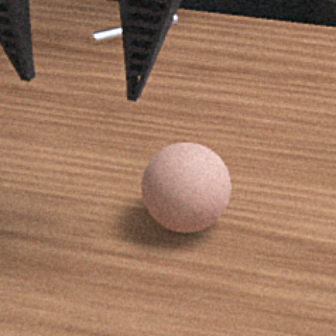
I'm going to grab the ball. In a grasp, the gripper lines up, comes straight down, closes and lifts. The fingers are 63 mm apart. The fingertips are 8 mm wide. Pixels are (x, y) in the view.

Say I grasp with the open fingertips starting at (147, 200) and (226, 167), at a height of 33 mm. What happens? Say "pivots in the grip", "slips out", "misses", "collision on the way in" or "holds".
holds
